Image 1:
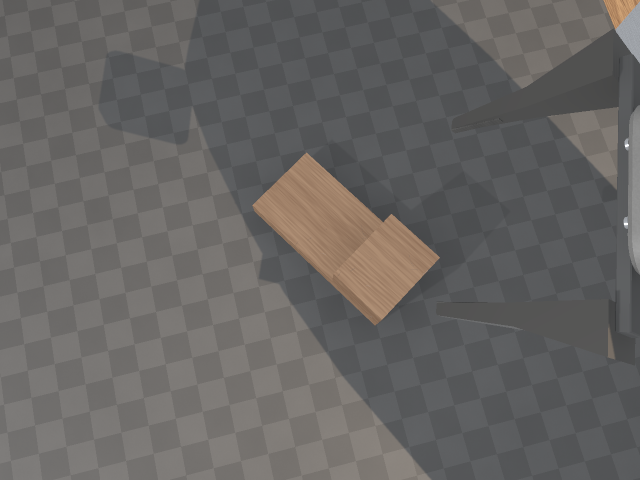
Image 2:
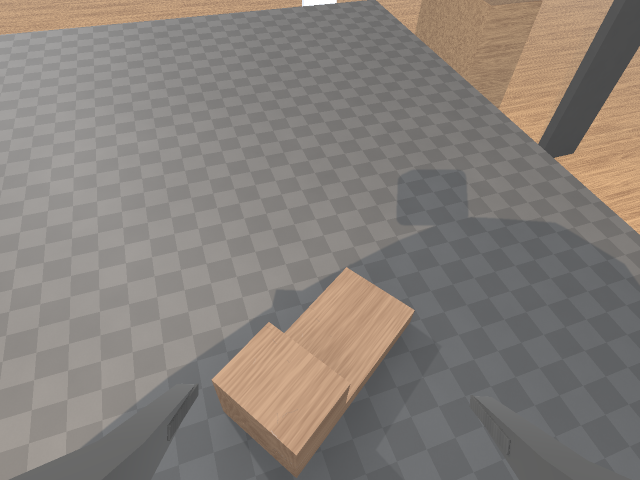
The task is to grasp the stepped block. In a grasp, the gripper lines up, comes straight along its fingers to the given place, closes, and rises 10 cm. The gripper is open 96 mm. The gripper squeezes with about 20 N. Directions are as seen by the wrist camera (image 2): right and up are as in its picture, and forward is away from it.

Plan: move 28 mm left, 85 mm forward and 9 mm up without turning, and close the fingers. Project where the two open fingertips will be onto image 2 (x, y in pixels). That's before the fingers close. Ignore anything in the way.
(192, 318) and (364, 325)

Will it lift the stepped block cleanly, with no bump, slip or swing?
No
